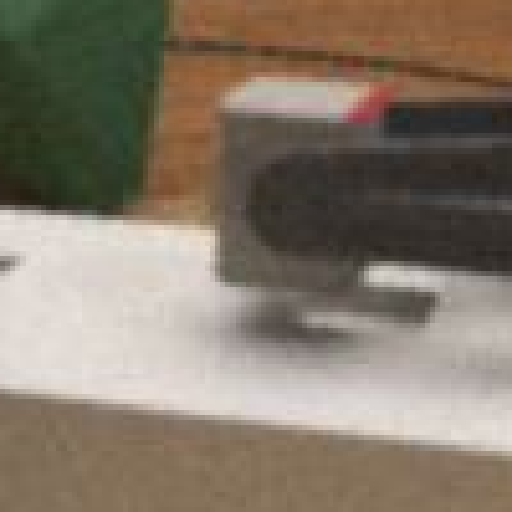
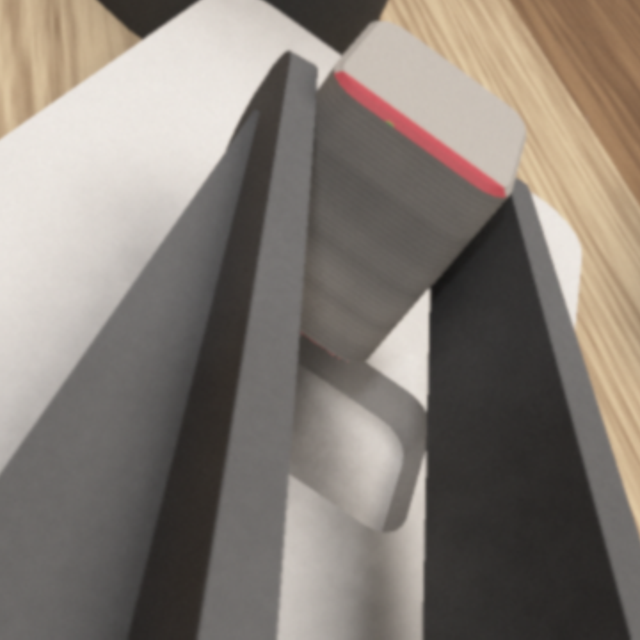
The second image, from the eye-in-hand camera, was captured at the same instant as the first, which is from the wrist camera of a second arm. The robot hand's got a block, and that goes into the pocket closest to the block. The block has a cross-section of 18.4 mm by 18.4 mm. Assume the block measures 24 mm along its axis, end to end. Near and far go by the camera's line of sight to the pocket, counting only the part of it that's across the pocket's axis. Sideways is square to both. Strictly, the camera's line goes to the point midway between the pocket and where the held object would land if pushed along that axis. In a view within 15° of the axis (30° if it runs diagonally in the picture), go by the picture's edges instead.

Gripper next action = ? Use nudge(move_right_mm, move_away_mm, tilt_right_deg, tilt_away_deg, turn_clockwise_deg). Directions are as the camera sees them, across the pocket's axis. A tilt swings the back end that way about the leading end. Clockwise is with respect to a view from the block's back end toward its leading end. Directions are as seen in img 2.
nudge(11.6, -5.3, 0, 0, -1)

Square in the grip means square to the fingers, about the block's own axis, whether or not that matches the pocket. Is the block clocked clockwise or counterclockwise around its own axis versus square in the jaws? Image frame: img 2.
Clockwise

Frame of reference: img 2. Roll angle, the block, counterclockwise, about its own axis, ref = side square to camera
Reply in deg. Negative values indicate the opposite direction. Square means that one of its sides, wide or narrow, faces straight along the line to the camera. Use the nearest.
4
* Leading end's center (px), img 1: (295, 271)
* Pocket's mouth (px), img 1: (362, 305)
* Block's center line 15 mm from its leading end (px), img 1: (300, 160)
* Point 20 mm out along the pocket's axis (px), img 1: (369, 162)
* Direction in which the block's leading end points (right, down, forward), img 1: [-0.06, 0.92, 0.38]
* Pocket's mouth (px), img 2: (339, 418)
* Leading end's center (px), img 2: (308, 271)
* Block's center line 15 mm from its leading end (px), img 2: (389, 165)
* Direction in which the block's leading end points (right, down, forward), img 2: [-0.55, 0.71, 0.44]
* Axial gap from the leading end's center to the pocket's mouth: 7.3 mm
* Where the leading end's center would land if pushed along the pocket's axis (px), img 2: (272, 317)
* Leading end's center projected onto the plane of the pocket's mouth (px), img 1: (294, 324)

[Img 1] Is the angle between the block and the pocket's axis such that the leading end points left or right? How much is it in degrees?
0 deg
